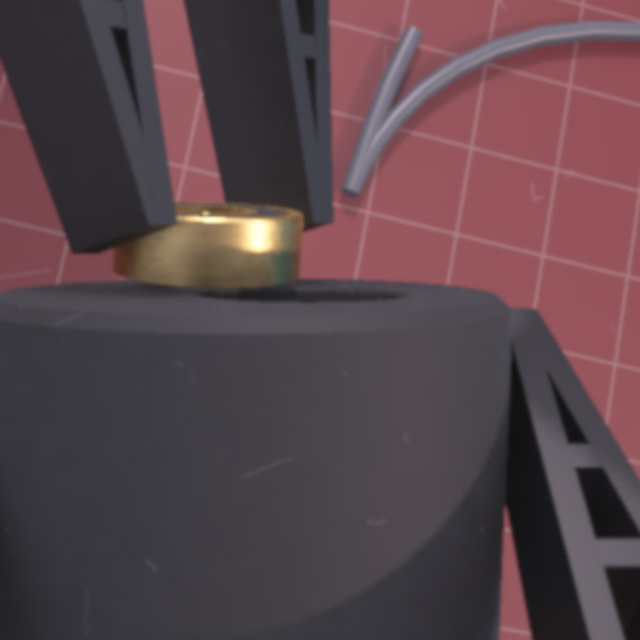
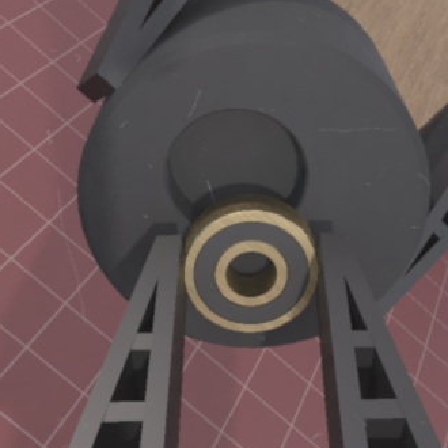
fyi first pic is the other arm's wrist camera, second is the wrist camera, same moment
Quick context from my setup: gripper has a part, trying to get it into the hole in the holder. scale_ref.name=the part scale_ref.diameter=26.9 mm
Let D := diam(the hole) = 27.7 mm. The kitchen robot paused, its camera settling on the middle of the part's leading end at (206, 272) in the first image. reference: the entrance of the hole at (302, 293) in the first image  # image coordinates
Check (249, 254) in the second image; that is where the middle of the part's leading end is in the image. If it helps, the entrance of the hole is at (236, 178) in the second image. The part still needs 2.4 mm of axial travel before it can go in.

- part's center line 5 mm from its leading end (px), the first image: (207, 237)
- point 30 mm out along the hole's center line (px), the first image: (304, 64)
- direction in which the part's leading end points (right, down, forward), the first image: [-0.04, 0.97, 0.24]
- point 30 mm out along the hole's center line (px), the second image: (233, 257)
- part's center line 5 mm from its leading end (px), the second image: (250, 265)
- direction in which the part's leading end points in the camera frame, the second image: [-0.02, -0.47, 0.88]
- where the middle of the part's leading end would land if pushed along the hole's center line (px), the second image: (249, 249)
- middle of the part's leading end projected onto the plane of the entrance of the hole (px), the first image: (206, 289)
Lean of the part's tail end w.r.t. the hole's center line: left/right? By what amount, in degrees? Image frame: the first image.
2° right
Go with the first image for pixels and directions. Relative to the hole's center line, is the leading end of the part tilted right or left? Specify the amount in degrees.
2° left
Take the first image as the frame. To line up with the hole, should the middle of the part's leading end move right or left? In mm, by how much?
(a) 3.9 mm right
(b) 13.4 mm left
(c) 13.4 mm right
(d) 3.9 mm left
c
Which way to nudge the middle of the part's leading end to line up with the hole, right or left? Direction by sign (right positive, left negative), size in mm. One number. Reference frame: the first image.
13.4
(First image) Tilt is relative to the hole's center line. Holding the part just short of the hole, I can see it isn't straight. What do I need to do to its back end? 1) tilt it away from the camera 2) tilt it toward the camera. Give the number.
1
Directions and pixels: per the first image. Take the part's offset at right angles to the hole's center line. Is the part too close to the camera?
No.
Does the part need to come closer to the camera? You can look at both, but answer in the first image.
Yes.
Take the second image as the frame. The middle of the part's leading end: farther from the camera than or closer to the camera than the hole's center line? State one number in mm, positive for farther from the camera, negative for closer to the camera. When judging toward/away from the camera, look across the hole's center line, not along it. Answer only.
16.2
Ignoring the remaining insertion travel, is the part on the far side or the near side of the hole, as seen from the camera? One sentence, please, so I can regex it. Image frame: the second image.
It is on the far side.
